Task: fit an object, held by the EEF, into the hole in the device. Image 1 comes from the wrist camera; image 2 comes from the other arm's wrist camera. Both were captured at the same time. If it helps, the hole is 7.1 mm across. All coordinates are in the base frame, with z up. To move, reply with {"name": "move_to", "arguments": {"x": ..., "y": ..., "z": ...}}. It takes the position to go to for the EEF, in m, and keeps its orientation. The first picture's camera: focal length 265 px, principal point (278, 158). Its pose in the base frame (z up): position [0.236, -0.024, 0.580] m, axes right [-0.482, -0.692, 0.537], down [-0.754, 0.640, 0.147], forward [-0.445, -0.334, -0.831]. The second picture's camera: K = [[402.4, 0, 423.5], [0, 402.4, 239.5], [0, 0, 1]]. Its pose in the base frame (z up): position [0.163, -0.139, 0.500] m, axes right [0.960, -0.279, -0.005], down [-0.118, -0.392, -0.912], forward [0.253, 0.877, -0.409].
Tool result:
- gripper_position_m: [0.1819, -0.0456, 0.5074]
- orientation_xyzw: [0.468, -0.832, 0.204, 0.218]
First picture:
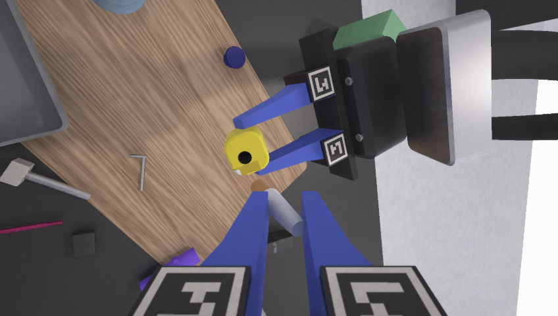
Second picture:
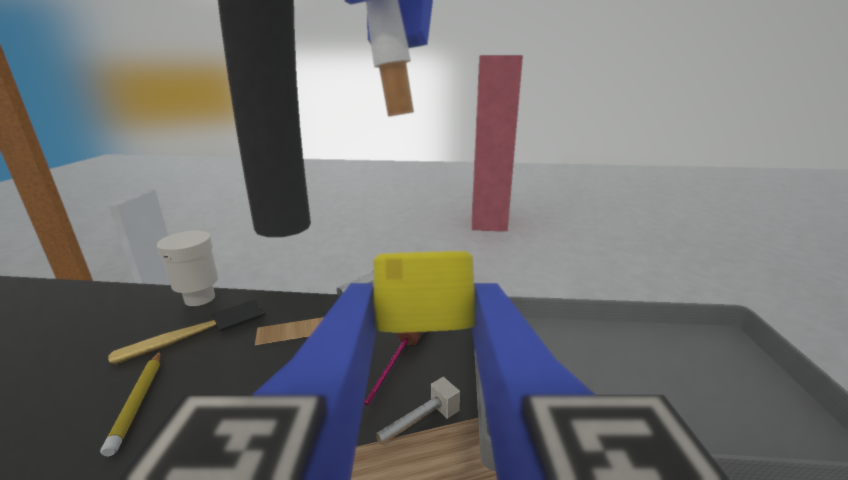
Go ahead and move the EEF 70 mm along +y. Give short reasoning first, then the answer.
Now at [0.1819, -0.0456, 0.5074]
Move by [0.0000, 0.0700, 0.0000]
x: 0.1819 + 0.0000 = 0.1819
y: -0.0456 + 0.0700 = 0.0244
z: 0.5074 + 0.0000 = 0.5074
Answer: {"name": "move_to", "arguments": {"x": 0.1819, "y": 0.0244, "z": 0.5074}}
